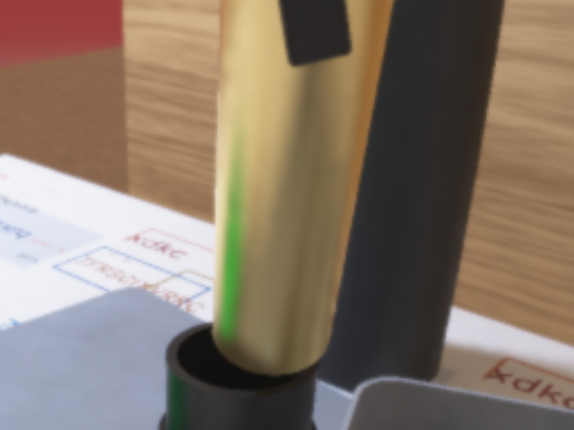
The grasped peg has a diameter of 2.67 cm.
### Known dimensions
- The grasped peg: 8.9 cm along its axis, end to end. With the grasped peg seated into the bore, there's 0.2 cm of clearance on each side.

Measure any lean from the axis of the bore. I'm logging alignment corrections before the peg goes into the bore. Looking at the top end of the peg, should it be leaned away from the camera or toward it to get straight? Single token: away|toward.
away
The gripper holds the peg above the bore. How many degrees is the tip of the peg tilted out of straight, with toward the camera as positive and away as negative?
-18°
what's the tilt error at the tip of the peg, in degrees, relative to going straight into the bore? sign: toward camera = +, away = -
-18°
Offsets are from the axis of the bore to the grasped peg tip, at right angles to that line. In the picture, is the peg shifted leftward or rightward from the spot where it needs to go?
It's shifted rightward.
